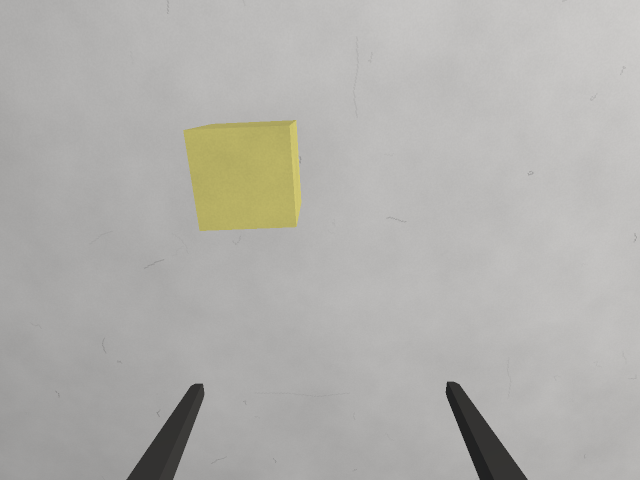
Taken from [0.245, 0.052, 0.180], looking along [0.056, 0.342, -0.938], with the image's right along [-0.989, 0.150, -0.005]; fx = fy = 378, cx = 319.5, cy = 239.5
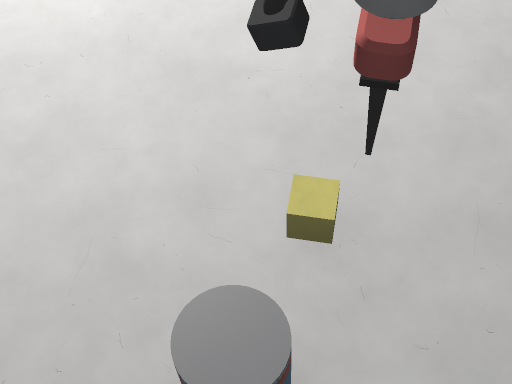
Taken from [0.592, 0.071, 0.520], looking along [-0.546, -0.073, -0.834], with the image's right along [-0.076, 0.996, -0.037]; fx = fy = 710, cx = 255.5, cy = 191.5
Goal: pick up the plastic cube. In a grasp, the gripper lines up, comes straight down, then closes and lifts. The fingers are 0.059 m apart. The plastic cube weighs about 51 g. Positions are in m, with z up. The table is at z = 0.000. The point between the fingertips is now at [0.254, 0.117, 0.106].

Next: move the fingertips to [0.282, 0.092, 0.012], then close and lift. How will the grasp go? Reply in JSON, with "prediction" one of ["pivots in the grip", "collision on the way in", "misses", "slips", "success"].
{"prediction": "success"}
